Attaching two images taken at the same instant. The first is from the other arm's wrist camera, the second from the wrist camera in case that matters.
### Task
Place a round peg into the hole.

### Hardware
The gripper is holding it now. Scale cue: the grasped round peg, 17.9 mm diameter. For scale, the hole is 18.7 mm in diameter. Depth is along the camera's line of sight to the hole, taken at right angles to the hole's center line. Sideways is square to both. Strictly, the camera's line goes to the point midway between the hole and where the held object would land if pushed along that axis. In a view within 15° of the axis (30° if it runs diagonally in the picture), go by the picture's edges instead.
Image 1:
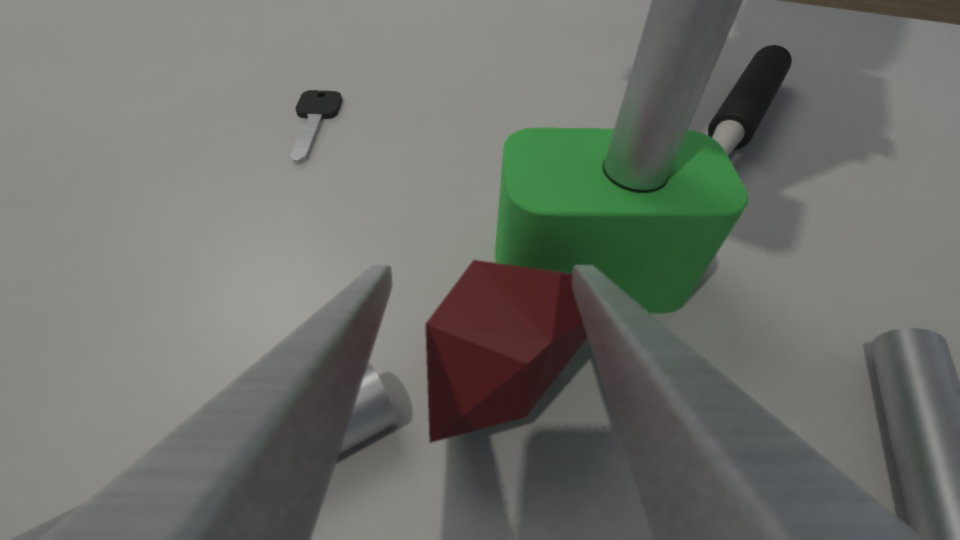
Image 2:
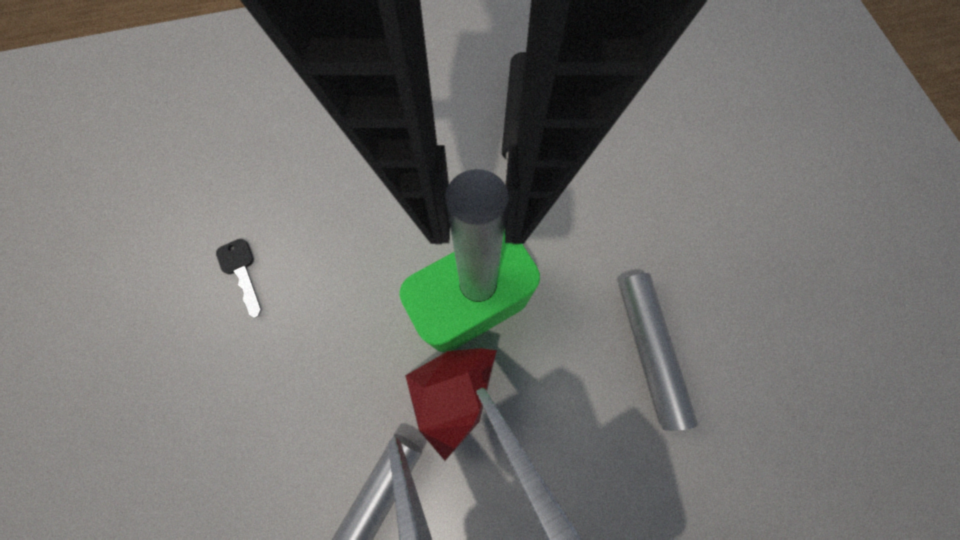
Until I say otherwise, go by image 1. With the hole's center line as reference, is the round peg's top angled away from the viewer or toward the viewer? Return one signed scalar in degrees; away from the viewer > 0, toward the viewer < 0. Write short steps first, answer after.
Bottom at (635, 169)
30 mm back along its center line: (672, 67)
If it were straight, that would be at (670, 69)
The difference has a component of 2.8 px away from the viewer
At about 2.09 px/mm, that's 2.8 / 2.09 = 1.3 mm
Its top leans asin(1.3 / 30) = 2° that way, so its bottom points toward the viewer
=> 2
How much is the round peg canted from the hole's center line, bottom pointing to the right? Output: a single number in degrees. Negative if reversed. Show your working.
Bottom at (635, 169)
30 mm back along its center line: (672, 67)
If it were straight, that would be at (670, 69)
The difference has a component of 0.3 px to the right
At about 4.38 px/mm, that's 0.3 / 4.38 = 0.1 mm
Its top leans asin(0.1 / 30) = 0° that way
=> 0
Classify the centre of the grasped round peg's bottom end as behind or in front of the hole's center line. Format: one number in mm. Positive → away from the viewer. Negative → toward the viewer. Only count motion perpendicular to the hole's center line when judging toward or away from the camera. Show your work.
Image 1: bottom at (635, 169), hole at (635, 170)
Image 2: bottom at (478, 283), hole at (478, 283)
Let g be the gap along the axis, d the offset away from image 1's camera, and s the offset to the right in image 1
s ≈ -0.1 mm
In image 1 it looks 0.3 mm out along the axis: 0.8 g + 0.6 d = 0.3
In image 2 it looks -0.1 mm out along the axis: 0.25 g + 0.96 d + 0.08 s = -0.1
Solving: g = 0.6 mm, d = -0.2 mm
=> -0.2
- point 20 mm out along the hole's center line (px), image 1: (657, 108)
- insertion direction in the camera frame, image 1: [-0.03, 0.63, 0.77]
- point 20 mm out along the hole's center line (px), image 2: (478, 271)
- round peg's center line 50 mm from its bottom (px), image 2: (477, 243)
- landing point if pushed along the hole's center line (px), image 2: (478, 283)
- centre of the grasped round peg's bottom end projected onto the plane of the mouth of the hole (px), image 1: (634, 170)
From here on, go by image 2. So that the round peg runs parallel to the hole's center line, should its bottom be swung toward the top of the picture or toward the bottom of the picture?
up
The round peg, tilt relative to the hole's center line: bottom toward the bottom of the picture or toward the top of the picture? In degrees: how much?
down, 3°
